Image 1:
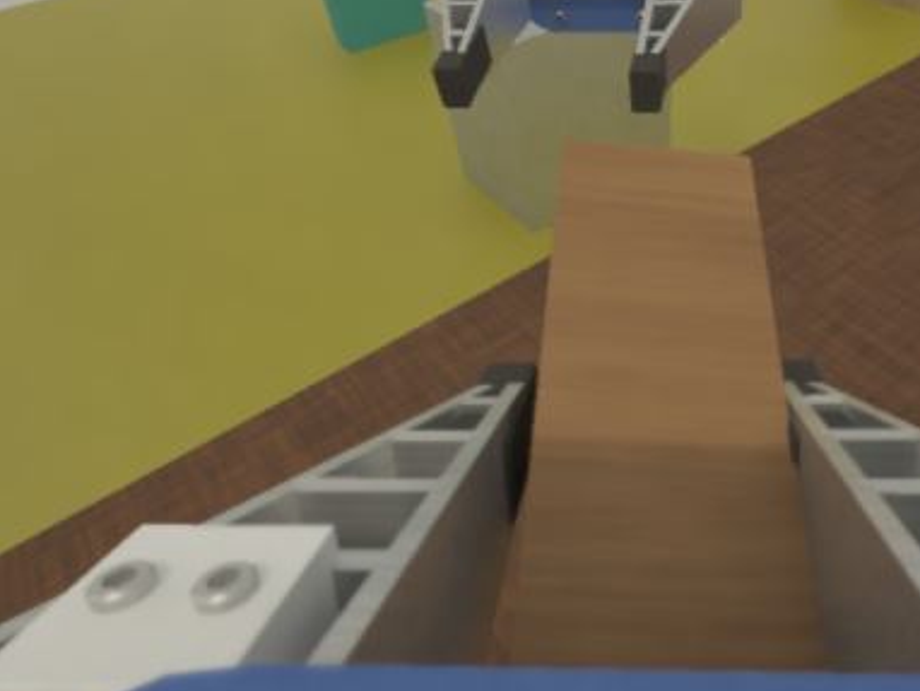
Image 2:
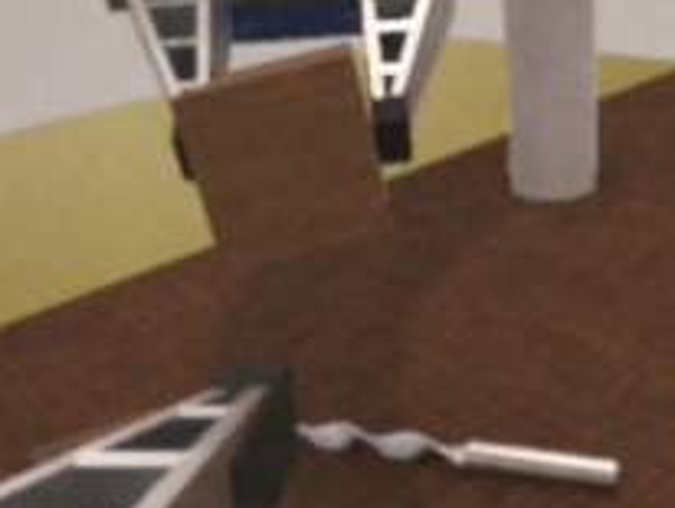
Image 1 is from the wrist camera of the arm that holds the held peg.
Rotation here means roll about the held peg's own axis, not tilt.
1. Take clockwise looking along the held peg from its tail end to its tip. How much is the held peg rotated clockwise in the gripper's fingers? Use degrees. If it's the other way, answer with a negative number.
9

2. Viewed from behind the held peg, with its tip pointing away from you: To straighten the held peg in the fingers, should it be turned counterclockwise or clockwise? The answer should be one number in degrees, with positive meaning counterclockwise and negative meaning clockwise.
9
